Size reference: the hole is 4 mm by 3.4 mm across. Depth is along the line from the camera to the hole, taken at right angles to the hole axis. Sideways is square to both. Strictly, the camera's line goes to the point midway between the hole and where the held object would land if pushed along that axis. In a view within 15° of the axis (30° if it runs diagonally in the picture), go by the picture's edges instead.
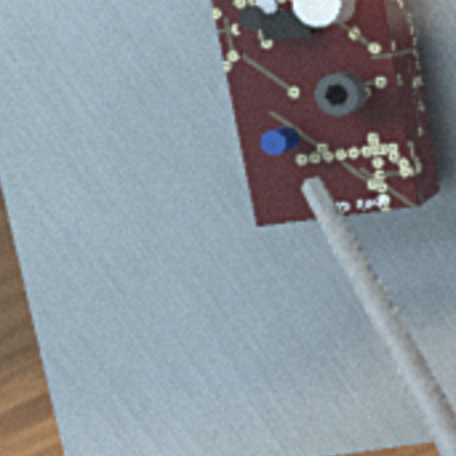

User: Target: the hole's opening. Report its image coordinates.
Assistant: (336, 95)
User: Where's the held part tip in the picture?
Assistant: (313, 186)
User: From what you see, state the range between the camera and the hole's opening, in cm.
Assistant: 20.1 cm
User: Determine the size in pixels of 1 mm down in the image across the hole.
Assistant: 6.3
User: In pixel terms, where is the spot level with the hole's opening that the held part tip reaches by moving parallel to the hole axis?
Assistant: (355, 164)
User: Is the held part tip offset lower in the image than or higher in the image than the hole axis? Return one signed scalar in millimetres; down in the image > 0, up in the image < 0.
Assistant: 11.6
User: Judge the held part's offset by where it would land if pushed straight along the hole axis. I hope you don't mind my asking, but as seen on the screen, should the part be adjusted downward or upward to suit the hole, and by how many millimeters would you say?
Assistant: Upward, 11.6 mm
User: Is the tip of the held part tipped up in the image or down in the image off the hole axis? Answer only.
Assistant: up
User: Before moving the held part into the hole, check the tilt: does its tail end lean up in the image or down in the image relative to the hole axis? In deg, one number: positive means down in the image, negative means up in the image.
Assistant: 26.6
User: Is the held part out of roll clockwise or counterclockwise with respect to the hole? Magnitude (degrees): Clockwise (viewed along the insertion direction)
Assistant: Can't tell exactly from this view: probably between 29.0 deg clockwise and 3.0 deg counterclockwise. I'd look again from closer, or from another side.
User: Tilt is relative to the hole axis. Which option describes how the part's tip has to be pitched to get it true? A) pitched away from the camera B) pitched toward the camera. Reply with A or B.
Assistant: B
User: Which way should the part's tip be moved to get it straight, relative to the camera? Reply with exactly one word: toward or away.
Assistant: toward
